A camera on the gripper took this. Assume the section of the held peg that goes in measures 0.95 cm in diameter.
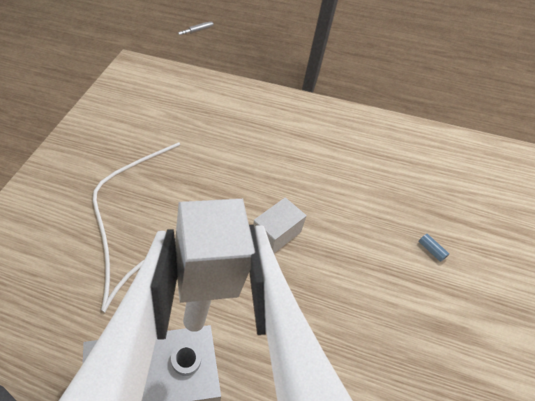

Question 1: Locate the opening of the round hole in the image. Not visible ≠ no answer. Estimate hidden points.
(186, 357)
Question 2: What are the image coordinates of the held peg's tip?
(193, 321)
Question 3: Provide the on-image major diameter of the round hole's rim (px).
21 px
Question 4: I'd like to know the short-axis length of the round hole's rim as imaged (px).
20 px
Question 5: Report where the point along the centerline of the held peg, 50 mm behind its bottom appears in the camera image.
(205, 272)
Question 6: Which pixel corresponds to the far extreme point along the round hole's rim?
(185, 347)
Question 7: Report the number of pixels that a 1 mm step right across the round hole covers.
2.1
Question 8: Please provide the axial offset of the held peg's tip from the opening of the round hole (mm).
32.4 mm
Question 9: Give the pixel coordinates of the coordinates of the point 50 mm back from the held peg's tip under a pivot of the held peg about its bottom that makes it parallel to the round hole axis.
(192, 265)
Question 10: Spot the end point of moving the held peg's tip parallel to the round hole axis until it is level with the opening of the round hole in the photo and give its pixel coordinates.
(194, 347)
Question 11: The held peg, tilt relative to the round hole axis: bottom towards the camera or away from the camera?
Away
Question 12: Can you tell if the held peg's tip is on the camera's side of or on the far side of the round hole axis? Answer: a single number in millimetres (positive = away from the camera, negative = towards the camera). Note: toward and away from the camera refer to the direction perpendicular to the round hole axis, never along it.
4.5
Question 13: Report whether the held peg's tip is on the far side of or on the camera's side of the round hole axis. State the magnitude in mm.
Far side, 4.5 mm
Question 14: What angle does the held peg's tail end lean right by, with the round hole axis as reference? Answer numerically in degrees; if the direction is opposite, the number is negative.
5
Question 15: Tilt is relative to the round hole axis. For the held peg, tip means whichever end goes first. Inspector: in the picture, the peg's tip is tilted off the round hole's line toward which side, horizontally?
Left
